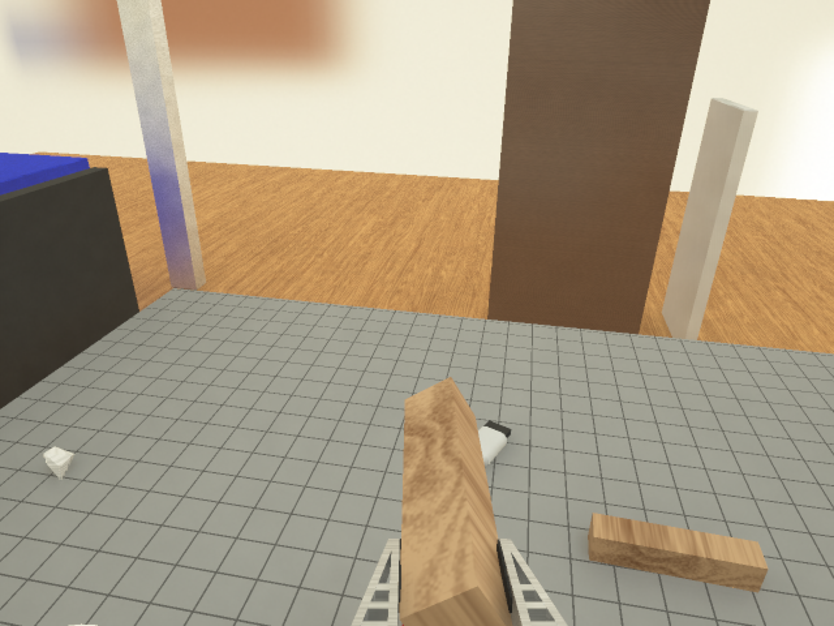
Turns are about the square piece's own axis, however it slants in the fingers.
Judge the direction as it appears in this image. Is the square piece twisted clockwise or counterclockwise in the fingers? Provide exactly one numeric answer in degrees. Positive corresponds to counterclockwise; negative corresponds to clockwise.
+30.5

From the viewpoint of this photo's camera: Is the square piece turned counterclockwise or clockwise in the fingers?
Counterclockwise
